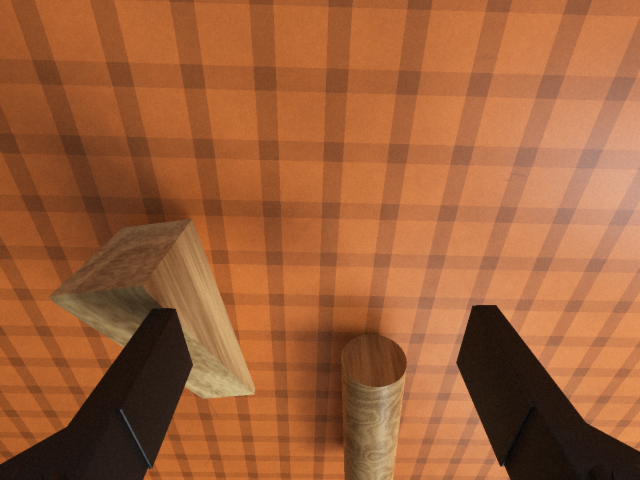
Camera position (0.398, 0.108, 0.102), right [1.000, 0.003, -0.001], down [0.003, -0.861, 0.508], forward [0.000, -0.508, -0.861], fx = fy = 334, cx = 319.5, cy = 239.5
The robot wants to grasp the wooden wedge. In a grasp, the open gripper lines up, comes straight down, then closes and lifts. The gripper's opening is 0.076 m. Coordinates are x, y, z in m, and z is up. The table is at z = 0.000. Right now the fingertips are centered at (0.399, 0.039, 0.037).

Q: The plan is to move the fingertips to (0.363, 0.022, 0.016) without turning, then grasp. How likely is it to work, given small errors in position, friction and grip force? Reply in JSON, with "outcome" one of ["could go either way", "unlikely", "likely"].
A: {"outcome": "likely"}

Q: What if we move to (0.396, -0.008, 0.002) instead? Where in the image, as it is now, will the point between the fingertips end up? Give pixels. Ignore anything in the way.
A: (315, 351)

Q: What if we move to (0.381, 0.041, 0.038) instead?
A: (255, 334)

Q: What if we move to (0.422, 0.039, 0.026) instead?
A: (399, 310)

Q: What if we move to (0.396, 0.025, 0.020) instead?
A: (311, 328)
